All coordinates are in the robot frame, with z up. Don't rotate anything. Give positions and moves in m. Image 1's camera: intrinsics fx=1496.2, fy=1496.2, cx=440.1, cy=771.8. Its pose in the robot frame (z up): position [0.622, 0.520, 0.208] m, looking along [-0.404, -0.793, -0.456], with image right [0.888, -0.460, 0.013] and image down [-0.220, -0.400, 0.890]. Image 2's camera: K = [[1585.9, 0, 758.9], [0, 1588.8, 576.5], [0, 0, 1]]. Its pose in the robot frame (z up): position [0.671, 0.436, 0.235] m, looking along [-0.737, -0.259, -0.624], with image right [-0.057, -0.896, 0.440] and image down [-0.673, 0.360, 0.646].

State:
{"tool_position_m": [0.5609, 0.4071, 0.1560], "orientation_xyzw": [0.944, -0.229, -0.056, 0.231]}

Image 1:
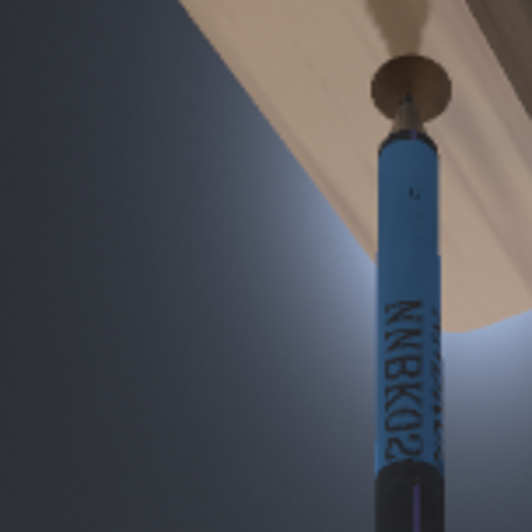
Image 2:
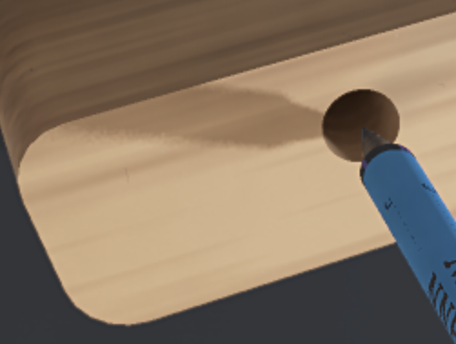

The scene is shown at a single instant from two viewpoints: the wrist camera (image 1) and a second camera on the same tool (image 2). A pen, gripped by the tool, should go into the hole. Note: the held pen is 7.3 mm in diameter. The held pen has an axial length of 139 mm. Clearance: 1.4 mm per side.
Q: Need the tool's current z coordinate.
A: 0.1560

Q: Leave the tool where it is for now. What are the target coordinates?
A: [0.5609, 0.4071, 0.1560]

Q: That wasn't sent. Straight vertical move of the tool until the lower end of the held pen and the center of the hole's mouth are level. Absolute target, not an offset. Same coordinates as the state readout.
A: [0.5609, 0.4071, 0.1558]

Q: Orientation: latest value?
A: [0.944, -0.229, -0.056, 0.231]
